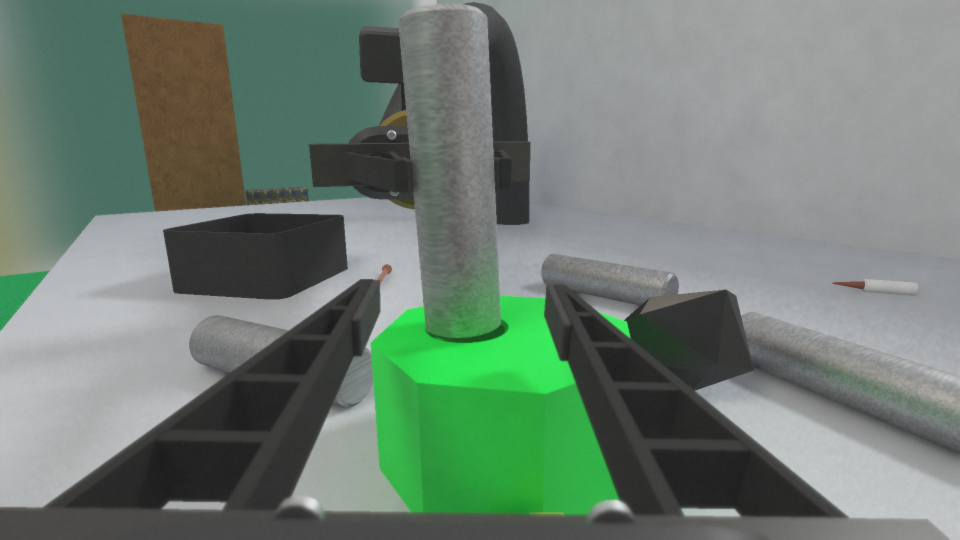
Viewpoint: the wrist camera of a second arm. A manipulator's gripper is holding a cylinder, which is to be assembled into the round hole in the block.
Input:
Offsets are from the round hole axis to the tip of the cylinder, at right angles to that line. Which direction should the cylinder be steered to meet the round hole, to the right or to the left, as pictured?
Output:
It should be steered to the right.
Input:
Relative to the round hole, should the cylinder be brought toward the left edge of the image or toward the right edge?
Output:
It should be brought toward the right edge.
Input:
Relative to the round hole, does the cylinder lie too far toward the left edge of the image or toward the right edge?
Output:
It lies too far toward the left edge.
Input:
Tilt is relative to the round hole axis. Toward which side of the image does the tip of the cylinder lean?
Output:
Right
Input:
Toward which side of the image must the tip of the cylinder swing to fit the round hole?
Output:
Left
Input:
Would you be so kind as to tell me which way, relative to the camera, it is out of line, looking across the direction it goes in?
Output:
Toward the camera
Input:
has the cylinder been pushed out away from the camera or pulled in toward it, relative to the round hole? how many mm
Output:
pulled in toward the camera, 2.5 mm
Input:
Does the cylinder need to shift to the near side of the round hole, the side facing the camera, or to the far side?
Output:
far
